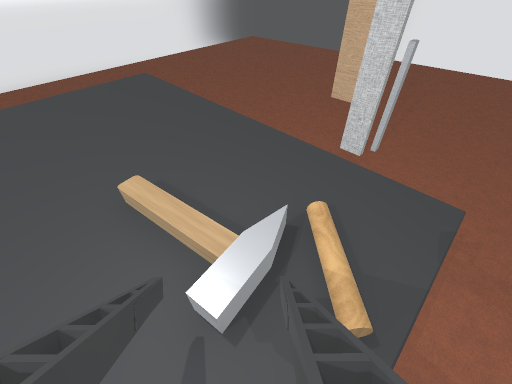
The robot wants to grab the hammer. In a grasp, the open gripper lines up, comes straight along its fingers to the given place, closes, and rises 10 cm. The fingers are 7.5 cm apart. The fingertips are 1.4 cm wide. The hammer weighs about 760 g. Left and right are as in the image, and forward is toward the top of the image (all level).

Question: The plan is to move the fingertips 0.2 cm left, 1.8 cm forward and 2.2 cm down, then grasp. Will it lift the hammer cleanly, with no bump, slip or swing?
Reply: No

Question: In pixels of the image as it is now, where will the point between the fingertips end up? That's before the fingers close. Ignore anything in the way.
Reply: (225, 277)
